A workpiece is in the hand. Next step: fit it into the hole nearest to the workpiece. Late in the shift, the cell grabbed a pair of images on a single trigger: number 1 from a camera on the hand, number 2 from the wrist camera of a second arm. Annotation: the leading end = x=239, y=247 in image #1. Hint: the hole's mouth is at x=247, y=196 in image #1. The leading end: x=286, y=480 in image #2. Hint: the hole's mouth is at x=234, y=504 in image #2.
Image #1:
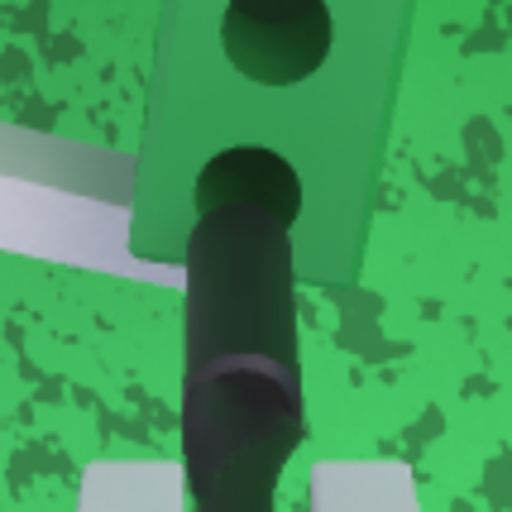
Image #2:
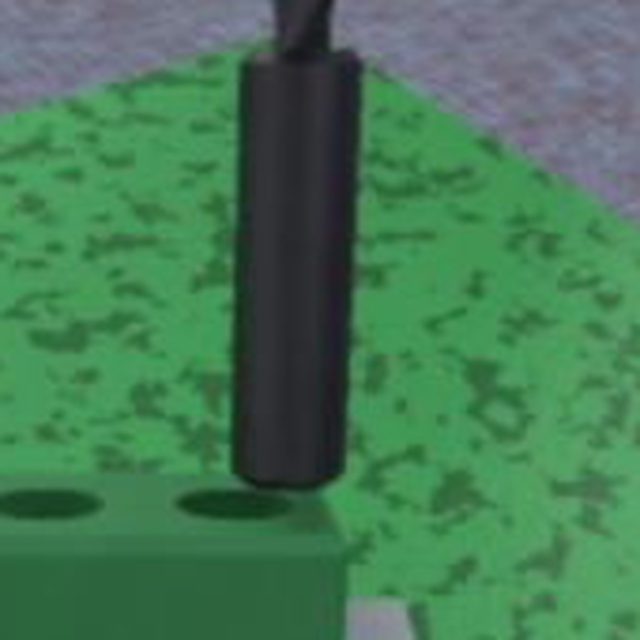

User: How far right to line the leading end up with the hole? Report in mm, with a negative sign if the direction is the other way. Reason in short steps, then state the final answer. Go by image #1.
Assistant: Leading end at x=239, y=247, hole at x=247, y=196
Gap along the axis ≈ 2.5 mm
Pushed straight in, it lands at x=239, y=238
Its miss has a component of 8.7 px left
Scale that way ≈ 9.09 px/mm
Offset = 8.7 / 9.09 = 1.0 mm
Answer: 1.0
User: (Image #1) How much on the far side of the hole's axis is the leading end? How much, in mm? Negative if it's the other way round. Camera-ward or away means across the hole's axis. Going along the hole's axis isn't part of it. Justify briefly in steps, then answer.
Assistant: Image #1: leading end at x=239, y=247, hole at x=247, y=196
Image #2: leading end at x=286, y=480, hole at x=234, y=504
Let g be the gap along the axis, d the offset away from image #1's camera, and s the offset to the right in image #1
s ≈ -1.0 mm
In image #1 it looks 5.5 mm out along the axis: 0.36 g + 0.93 d = 5.5
In image #2 it looks 2.4 mm out along the axis: 0.96 g + 0.06 d + 0.26 s = 2.4
Solving: g = 2.5 mm, d = 5.0 mm
Answer: 5.0
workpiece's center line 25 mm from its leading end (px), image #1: x=241, y=344
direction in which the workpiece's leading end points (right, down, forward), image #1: [-0.01, -0.47, 0.88]
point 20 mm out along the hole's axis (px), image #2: x=240, y=300
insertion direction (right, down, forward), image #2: [0.00, 0.94, 0.34]
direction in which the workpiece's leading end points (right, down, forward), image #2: [0.00, 0.94, 0.33]
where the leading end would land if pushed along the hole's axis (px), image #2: x=285, y=504
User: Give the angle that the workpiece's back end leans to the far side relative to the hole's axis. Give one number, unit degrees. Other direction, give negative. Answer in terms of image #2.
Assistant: 1
